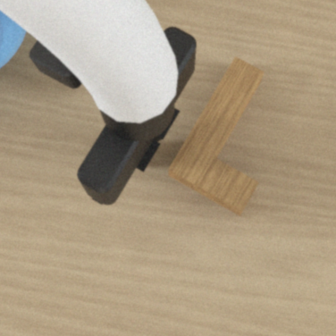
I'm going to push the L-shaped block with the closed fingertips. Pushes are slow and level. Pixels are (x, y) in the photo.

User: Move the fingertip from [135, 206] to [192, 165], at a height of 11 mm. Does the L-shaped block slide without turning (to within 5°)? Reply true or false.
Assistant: true
